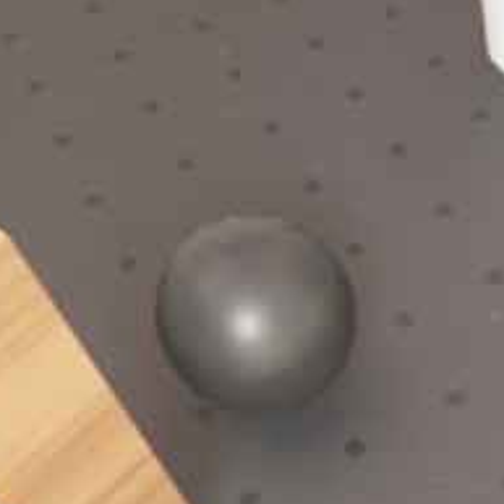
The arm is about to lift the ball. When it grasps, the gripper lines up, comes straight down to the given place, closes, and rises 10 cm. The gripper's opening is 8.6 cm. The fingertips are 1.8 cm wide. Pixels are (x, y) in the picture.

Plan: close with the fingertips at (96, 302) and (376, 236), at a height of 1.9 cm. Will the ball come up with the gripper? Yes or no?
No
